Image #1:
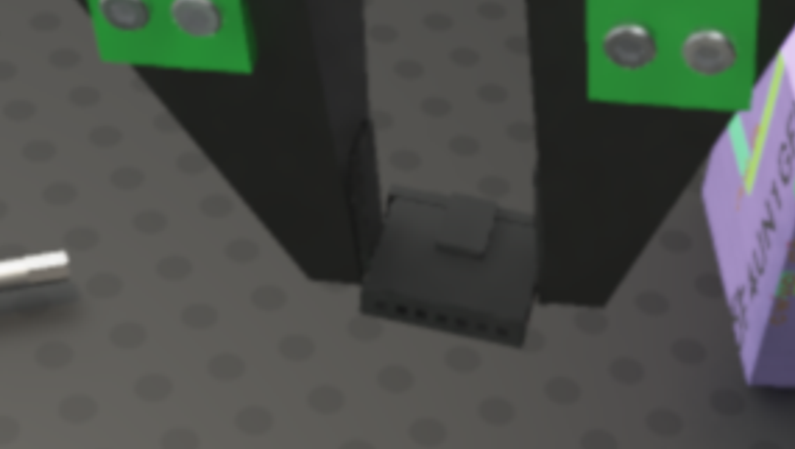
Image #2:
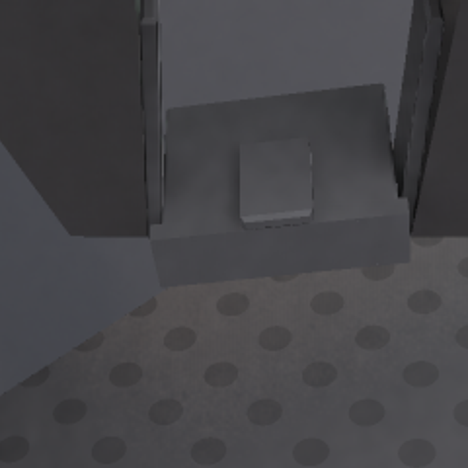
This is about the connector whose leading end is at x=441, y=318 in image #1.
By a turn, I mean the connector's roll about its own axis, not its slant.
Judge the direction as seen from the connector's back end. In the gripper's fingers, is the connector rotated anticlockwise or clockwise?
Anticlockwise
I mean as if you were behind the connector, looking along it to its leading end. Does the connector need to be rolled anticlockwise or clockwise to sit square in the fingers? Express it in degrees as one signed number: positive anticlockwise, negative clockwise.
-9
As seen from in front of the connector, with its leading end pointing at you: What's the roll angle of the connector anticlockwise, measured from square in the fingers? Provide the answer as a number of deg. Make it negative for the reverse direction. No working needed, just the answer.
-9
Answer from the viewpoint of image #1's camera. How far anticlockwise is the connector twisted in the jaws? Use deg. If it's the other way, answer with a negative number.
-9
